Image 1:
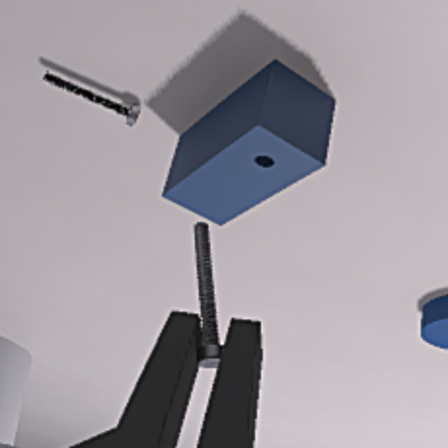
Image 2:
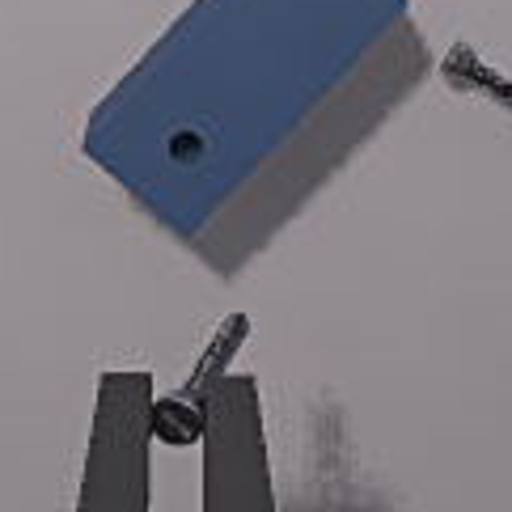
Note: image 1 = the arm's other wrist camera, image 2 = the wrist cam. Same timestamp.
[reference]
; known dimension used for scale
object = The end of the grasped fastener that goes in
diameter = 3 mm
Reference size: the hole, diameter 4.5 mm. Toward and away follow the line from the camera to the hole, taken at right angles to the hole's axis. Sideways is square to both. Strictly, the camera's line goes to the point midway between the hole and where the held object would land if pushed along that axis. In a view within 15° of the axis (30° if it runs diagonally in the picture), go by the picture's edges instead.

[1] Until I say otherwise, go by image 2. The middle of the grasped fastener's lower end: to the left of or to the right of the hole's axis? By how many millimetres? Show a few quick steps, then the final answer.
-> Tip at (239, 322), hole at (185, 147)
Gap along the axis ≈ 25.0 mm
Pushed straight in, it lands at (232, 248)
Its miss has a component of 42.1 px to the right
Scale that way ≈ 7.63 px/mm
Offset = 42.1 / 7.63 = 5.5 mm
Final answer: Right, 5.5 mm
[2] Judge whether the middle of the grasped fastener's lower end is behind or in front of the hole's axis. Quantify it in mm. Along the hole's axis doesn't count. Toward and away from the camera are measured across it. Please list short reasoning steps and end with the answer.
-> Image 2: tip at (239, 322), hole at (185, 147)
Image 1: tip at (201, 225), hole at (264, 161)
Let g be the gap along the axis, d the offset away from image 2's camera, and s the offset to the right in image 2
s ≈ 5.5 mm
In image 2 it looks 20.6 mm out along the axis: 0.28 g + 0.96 d - 0.05 s = 20.6
In image 1 it looks 13.8 mm out along the axis: 0.83 g - 0.54 d + 0.15 s = 13.8
Solving: g = 25.0 mm, d = 14.4 mm
Final answer: Behind, 14.4 mm
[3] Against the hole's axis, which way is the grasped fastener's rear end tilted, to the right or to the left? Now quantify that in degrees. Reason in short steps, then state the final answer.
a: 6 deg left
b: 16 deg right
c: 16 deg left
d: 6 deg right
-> Tip at (239, 322)
20 mm back along its center line: (192, 395)
If it were straight, that would be at (245, 398)
The difference has a component of 52.9 px to the left
At about 9.75 px/mm, that's 52.9 / 9.75 = 5.4 mm
Its rear end leans asin(5.4 / 20) = 16° that way, so its tip points to the right
Final answer: c
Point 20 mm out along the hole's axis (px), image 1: (247, 241)
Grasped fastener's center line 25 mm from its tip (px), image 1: (213, 354)
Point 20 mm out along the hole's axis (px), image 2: (185, 195)
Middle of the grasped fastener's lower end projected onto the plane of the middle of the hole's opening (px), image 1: (228, 118)
